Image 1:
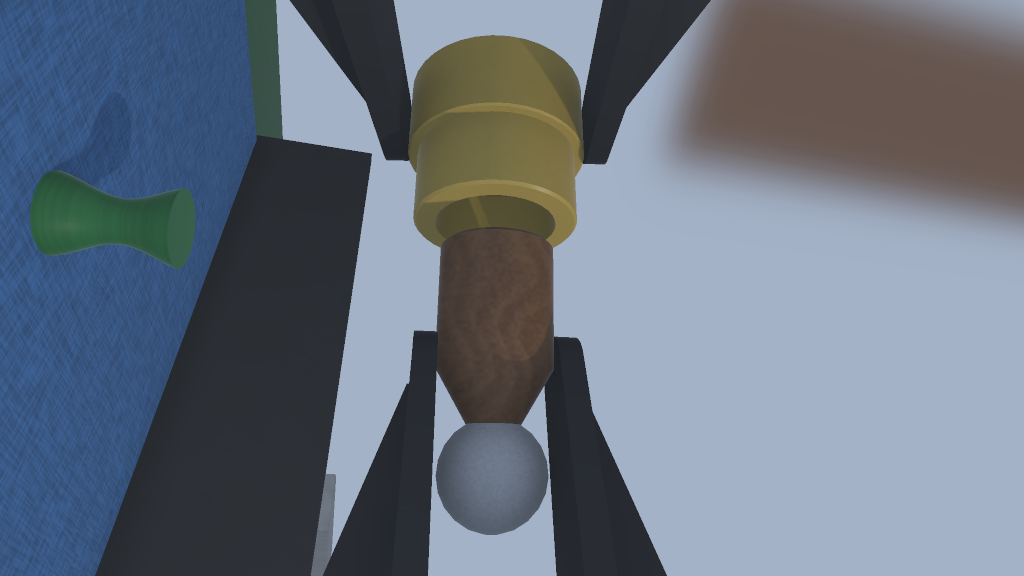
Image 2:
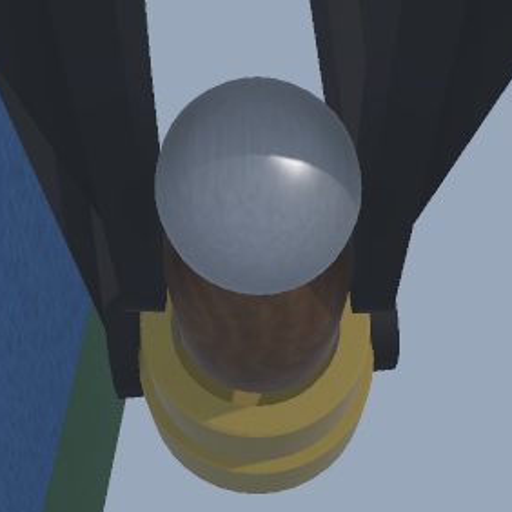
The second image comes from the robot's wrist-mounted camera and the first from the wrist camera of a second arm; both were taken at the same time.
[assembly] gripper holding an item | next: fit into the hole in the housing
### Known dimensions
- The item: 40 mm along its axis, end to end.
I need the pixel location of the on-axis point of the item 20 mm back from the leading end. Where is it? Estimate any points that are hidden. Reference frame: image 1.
(494, 380)

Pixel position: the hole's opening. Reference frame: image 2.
(255, 323)

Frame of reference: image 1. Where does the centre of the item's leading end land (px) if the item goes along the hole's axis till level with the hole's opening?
(497, 226)

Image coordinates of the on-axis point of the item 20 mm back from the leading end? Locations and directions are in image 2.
(258, 247)

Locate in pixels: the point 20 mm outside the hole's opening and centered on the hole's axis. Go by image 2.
(254, 244)

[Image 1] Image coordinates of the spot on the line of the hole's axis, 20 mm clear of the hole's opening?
(493, 353)

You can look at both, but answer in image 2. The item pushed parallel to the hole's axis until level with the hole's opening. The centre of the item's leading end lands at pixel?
(258, 325)

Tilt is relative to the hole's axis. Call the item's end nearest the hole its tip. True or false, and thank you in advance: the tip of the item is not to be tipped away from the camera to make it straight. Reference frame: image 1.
False

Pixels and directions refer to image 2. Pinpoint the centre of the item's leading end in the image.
(258, 313)

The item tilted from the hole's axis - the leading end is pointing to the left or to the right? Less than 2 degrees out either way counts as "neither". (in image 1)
neither

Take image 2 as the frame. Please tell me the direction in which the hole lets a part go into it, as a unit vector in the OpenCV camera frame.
[-0.04, 0.15, 0.99]

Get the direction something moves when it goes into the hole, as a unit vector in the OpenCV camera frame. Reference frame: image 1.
[0.00, -0.93, 0.36]

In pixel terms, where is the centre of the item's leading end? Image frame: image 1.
(497, 247)

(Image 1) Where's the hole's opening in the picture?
(495, 226)
